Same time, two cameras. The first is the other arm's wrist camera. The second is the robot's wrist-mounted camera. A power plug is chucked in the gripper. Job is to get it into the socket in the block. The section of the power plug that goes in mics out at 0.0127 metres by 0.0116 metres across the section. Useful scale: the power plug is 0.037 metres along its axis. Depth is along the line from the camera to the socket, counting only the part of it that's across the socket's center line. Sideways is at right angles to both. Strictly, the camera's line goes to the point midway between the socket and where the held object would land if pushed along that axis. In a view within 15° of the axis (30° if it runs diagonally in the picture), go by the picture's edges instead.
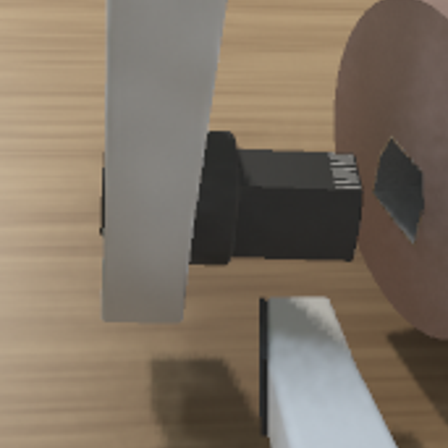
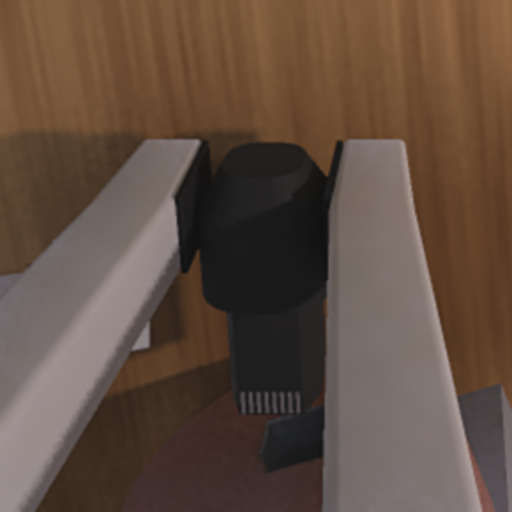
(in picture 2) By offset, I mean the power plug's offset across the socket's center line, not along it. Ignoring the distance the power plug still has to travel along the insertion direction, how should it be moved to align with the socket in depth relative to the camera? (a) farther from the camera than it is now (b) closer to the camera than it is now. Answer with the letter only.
b

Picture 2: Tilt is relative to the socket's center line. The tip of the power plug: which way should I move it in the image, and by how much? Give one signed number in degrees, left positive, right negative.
-17°

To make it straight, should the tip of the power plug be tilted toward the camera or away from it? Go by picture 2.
The tip should be tilted 8° toward the camera.
